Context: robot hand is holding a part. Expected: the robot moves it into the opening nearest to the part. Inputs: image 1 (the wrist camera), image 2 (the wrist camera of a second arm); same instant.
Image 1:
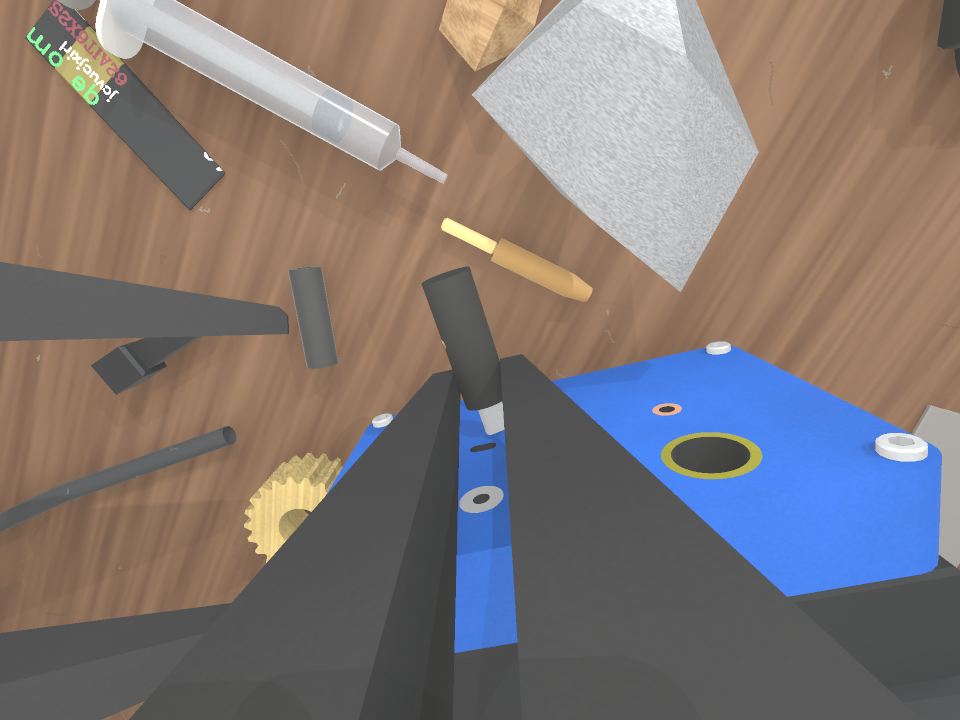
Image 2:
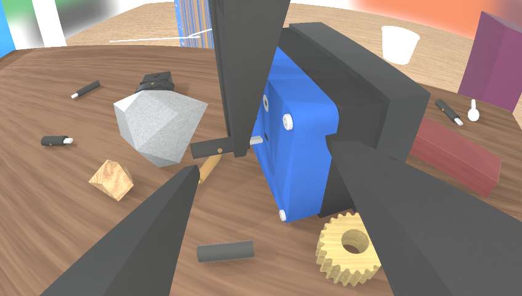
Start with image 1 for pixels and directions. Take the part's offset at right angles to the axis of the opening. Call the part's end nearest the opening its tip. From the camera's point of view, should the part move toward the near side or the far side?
Toward the near side.
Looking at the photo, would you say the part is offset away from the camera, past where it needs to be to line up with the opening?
Yes
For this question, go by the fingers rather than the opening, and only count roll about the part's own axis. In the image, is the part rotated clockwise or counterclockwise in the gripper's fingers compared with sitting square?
counterclockwise
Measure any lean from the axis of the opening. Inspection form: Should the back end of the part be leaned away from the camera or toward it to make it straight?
The back end should be leaned 5.0° away from the camera.
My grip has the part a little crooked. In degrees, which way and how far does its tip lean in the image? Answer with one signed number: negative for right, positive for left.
-4.4°
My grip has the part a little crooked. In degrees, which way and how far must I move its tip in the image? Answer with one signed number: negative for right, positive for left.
4.4°
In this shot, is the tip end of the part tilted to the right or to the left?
It's tilted to the right.
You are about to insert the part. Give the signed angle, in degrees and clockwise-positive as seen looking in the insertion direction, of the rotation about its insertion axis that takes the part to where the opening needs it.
+15.3°
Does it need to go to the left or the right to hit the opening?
left
